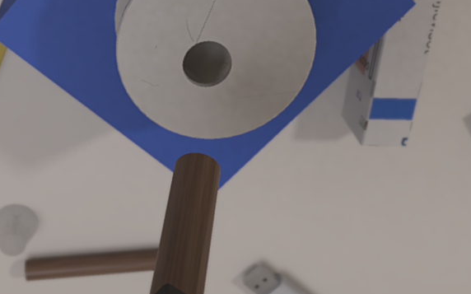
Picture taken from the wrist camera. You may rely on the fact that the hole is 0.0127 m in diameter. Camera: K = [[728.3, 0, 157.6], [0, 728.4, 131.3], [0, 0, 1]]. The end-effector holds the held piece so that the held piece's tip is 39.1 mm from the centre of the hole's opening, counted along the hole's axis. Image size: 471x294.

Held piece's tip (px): (197, 169)
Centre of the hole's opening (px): (207, 64)
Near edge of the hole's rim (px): (201, 41)
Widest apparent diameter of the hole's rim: 50 px
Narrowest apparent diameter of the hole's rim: 45 px
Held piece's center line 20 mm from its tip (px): (185, 243)
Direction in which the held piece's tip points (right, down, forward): [0.16, -0.69, 0.71]
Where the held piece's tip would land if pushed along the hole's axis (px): (180, 93)
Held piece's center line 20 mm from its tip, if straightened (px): (209, 222)
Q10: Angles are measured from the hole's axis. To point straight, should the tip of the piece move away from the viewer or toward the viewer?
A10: away
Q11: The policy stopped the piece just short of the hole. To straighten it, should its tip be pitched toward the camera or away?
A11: Its tip should be pitched away from the camera.
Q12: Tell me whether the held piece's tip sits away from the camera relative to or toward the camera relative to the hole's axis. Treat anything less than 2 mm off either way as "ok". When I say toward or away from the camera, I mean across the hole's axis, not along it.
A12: Away
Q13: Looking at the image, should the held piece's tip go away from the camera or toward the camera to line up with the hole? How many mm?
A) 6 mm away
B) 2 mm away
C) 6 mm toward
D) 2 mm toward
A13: C
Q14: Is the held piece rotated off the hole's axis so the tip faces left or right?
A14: Right
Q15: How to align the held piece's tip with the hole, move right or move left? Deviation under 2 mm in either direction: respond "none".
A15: Right
